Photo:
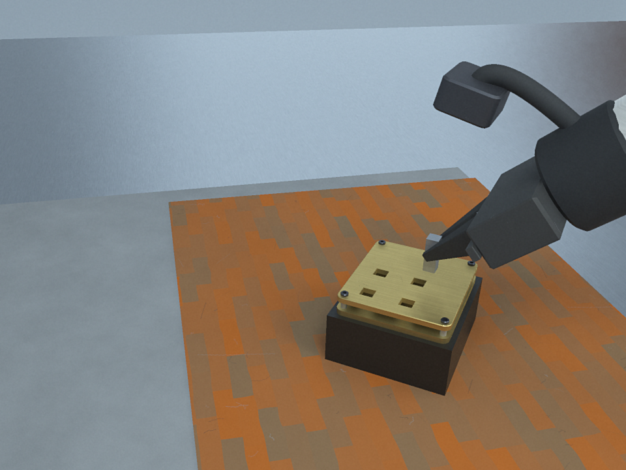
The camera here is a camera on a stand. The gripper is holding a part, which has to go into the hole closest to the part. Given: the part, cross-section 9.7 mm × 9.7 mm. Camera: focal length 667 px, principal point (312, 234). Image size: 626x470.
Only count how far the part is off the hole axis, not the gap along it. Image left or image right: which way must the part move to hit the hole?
Image left
